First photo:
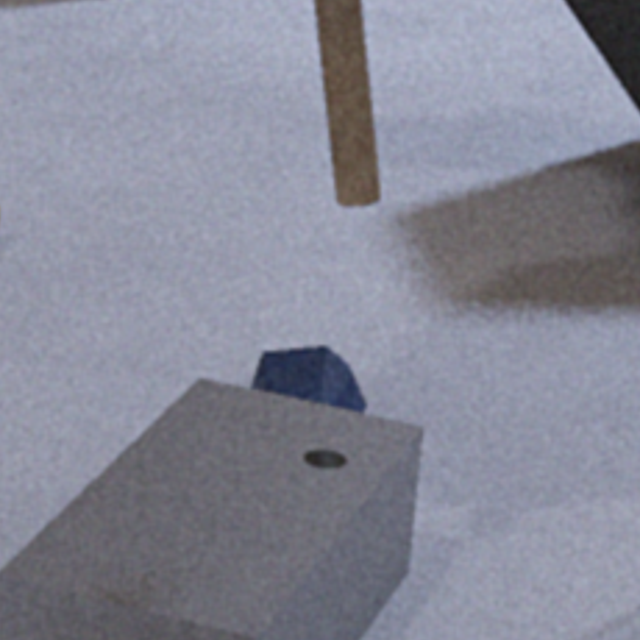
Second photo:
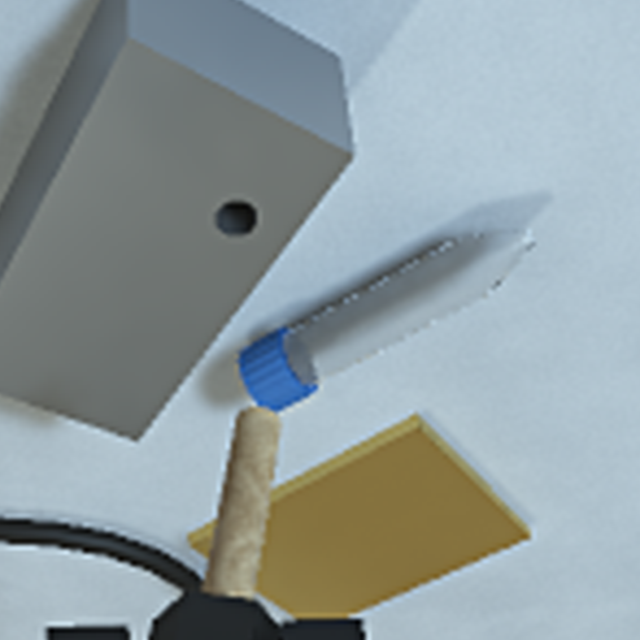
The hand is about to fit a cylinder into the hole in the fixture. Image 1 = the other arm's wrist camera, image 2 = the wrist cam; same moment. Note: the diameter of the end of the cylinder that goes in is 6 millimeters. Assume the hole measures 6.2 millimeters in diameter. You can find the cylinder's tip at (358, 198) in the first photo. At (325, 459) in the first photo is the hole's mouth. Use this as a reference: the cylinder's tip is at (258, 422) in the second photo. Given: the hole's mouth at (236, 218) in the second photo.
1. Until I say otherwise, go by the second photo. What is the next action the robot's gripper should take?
Tilt the cylinder's back end 11° to the right, pivoting on its tip. Shift the cylinder 1 mm to the left and 2 mm toward the viewer. Then push it straight in.
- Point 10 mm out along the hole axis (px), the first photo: (330, 392)
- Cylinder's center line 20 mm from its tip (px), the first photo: (342, 46)
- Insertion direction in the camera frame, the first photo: [-0.09, 0.84, 0.53]
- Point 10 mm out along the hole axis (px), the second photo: (239, 265)
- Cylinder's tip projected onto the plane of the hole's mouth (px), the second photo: (245, 227)
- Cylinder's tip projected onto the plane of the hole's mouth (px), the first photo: (336, 464)
